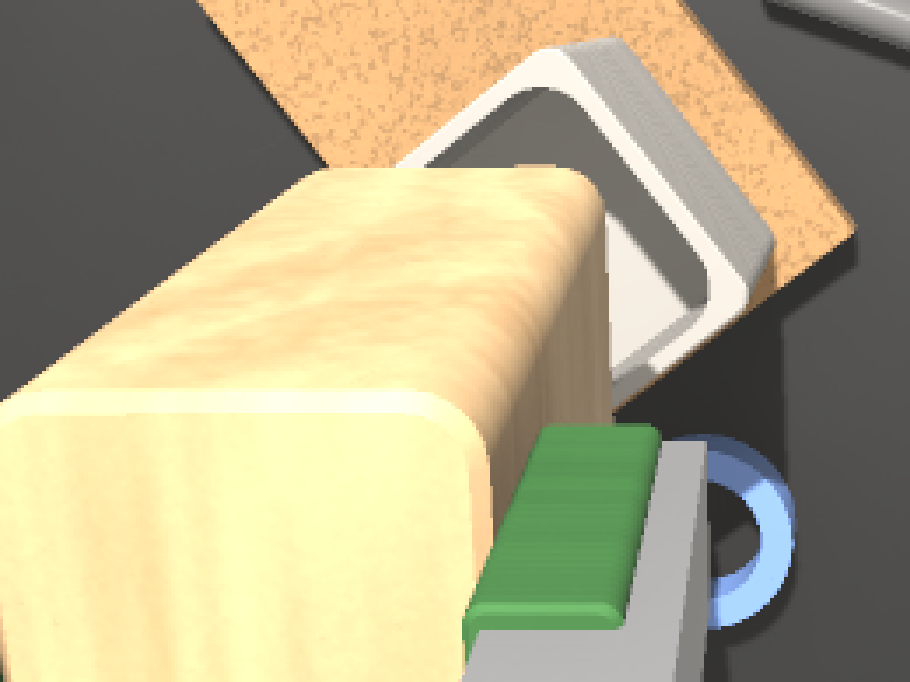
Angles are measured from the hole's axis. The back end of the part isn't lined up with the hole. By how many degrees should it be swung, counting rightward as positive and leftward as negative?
-4°
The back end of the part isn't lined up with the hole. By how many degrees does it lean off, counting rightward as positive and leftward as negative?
+4°
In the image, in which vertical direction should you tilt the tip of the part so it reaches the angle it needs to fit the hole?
Down
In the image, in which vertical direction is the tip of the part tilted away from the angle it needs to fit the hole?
Up
